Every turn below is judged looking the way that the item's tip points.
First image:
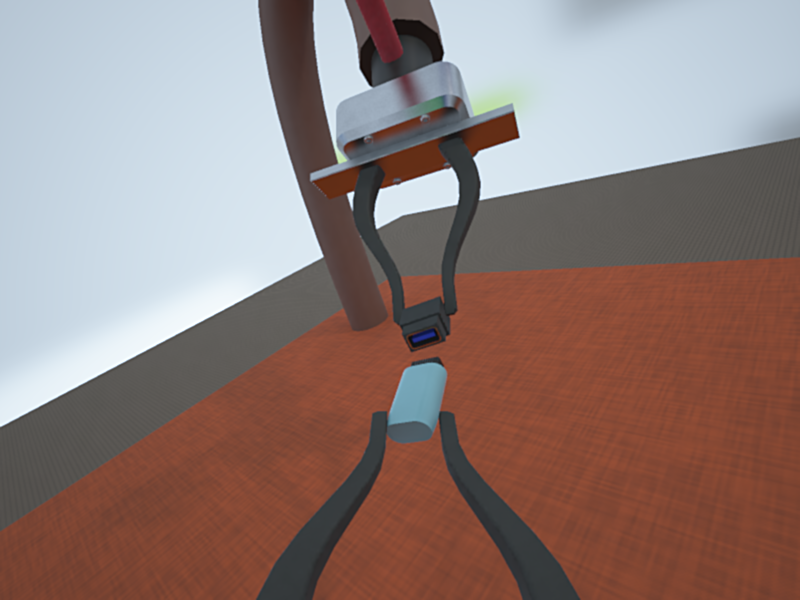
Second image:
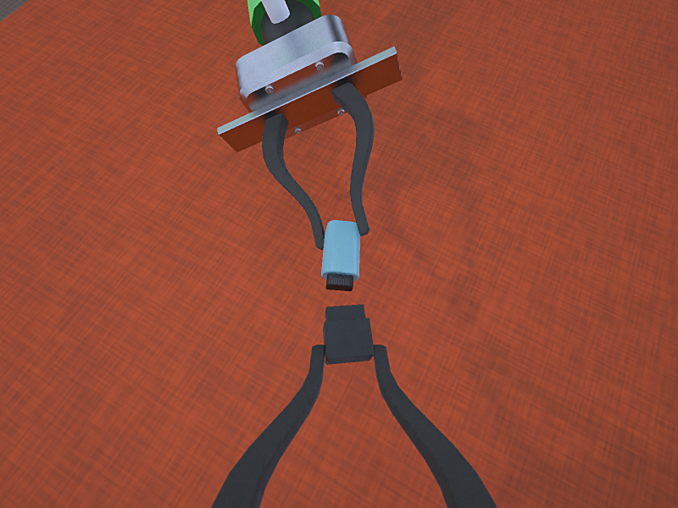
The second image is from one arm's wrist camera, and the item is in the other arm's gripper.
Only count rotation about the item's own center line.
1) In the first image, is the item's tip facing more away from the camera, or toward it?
Away

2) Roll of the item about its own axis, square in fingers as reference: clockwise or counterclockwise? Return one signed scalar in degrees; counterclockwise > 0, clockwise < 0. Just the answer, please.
+25

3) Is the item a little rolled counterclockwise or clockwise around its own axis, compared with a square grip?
Counterclockwise
